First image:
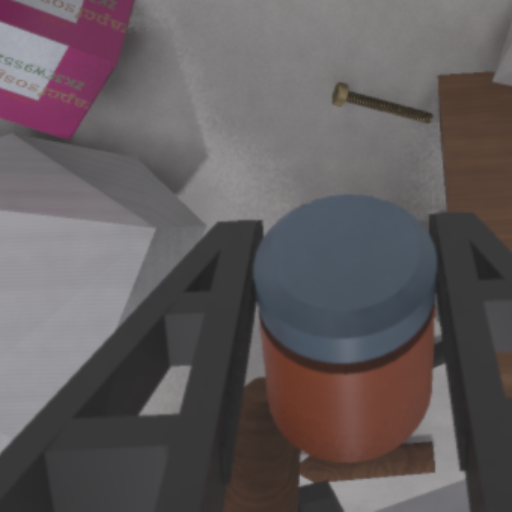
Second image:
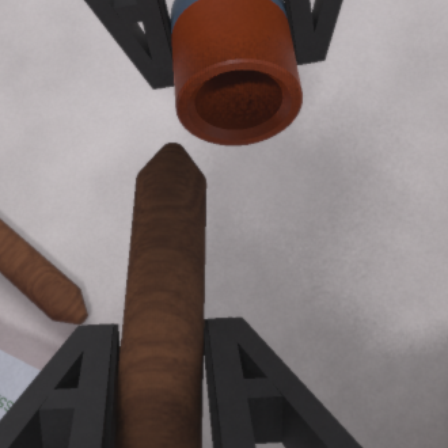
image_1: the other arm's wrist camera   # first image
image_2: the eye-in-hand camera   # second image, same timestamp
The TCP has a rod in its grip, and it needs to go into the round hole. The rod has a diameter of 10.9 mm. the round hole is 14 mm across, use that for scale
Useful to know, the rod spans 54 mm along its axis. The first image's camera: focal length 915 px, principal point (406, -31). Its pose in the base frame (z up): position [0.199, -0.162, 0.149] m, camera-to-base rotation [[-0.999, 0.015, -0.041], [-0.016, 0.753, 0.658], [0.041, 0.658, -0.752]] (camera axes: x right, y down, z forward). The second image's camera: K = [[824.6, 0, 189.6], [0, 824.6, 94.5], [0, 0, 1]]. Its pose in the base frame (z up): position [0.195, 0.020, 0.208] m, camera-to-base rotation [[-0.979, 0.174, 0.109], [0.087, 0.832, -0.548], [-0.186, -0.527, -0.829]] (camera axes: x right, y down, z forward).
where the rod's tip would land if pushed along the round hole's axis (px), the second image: (172, 129)
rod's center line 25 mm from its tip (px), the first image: (259, 501)
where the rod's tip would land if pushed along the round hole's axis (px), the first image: (258, 368)

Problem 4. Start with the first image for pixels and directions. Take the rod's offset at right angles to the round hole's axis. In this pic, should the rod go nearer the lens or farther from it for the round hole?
Nearer

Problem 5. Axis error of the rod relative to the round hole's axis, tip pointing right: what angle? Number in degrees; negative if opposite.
5

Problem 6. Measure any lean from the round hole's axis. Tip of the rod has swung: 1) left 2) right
2
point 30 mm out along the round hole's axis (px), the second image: (260, 272)
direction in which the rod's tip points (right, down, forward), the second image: [0.03, -0.73, 0.69]
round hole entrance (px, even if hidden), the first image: (350, 384)

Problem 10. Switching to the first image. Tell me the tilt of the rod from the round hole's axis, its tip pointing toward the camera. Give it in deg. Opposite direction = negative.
0
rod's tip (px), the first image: (261, 389)
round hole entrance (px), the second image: (239, 106)

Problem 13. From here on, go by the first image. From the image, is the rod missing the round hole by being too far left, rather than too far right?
Yes
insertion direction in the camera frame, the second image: [-0.05, -0.73, 0.69]
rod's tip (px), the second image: (173, 149)
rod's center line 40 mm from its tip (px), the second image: (159, 397)
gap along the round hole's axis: 4.2 mm
